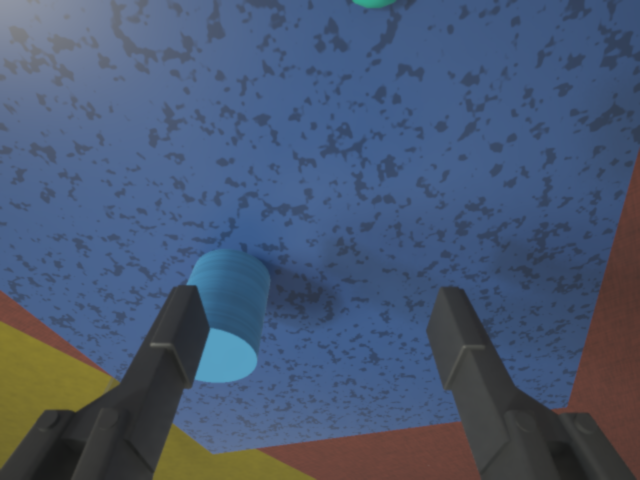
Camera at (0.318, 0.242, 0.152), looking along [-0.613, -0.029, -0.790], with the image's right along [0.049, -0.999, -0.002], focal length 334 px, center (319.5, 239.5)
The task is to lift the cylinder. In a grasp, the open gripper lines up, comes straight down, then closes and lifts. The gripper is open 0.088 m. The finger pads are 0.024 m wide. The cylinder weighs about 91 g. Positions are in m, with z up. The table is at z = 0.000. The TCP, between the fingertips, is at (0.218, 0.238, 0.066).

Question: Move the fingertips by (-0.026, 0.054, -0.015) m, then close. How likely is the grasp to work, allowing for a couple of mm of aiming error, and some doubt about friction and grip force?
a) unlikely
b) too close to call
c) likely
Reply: b

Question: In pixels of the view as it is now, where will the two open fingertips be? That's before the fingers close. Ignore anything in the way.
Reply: (106, 315) and (295, 316)

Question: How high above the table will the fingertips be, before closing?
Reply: 0.051 m

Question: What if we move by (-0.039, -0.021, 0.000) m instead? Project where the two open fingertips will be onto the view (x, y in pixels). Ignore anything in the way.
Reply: (265, 366) and (456, 367)

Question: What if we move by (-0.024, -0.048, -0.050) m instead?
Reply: (324, 269) and (483, 270)

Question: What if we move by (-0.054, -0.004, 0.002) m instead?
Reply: (229, 386) and (412, 387)

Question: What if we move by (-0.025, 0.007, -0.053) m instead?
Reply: (225, 263) and (383, 264)

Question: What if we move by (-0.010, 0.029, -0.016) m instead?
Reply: (151, 293) and (351, 294)
